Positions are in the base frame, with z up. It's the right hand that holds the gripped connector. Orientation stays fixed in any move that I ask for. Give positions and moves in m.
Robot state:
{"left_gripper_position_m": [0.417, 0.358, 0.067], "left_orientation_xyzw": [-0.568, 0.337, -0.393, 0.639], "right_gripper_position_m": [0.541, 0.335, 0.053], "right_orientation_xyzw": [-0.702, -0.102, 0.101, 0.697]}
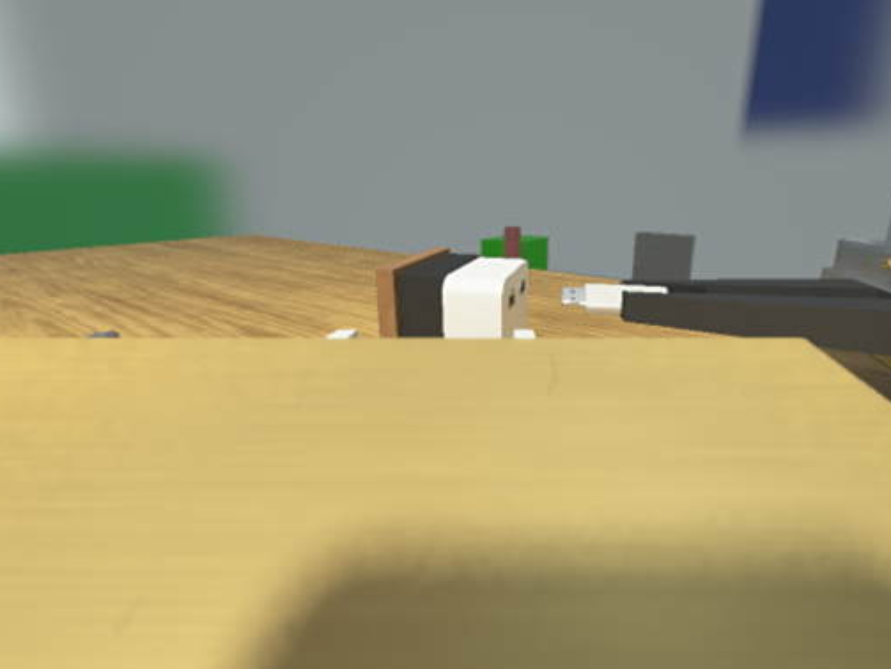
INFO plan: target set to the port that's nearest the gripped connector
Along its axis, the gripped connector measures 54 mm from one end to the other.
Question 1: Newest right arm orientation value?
[-0.702, -0.102, 0.101, 0.697]
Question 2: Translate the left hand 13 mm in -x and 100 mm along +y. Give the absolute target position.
[0.404, 0.458, 0.067]
